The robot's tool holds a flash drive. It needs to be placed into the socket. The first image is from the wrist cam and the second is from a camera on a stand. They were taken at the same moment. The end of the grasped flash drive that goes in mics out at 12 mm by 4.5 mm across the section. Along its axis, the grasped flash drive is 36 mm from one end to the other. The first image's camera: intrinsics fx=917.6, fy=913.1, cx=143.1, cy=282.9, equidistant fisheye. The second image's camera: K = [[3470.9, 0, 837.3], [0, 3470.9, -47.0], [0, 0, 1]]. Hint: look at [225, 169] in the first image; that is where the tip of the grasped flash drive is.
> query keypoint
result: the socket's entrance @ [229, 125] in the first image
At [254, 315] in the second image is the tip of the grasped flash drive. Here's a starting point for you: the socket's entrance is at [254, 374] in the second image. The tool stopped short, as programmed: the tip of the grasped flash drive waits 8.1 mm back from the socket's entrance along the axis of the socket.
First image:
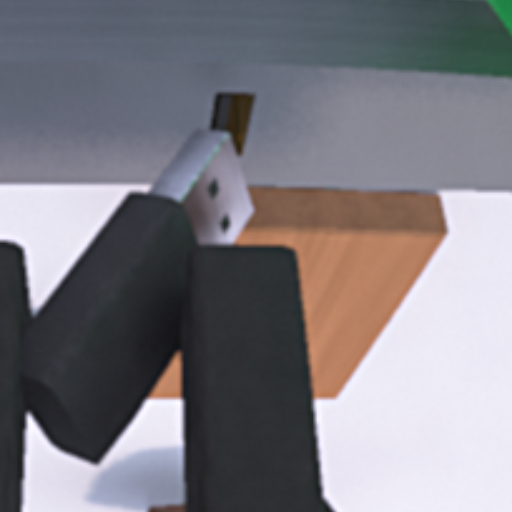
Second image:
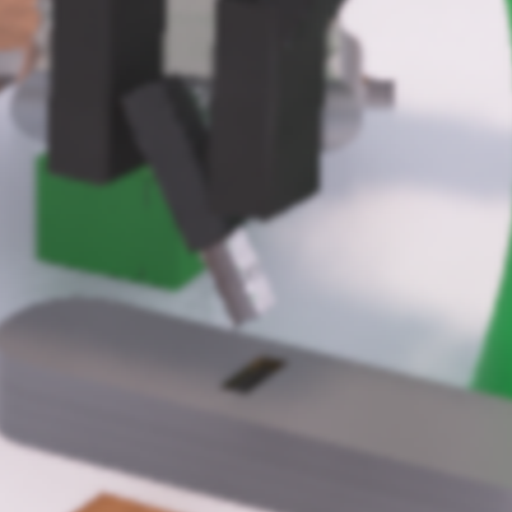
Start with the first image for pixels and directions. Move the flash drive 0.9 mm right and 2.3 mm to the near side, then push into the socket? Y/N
No. That move goes the wrong way. Tilt the flash drive's rear end 30° right and 10° to the far side, pivoting on its tip. Twist it 24° clockwise, as seen from its rear end. Move the flash drive 0.9 mm right and 2.3 mm to the far side. Then push it straight in.

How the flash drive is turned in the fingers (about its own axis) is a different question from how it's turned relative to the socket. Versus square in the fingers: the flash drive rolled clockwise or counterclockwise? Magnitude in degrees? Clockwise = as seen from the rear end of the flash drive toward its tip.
counterclockwise, 23°
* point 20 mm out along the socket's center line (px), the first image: [242, 269]
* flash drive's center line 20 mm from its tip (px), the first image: [136, 297]
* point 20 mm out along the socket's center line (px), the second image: [257, 245]
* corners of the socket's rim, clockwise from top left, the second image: [217, 387], [261, 354], [290, 361], [246, 395]
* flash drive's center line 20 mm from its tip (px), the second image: [196, 186]
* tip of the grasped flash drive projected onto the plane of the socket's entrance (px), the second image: [253, 367]
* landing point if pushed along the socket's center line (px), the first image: [220, 114]

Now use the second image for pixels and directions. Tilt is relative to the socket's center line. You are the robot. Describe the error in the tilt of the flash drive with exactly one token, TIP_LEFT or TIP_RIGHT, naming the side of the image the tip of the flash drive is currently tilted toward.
TIP_RIGHT

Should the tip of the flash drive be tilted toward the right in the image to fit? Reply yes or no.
no
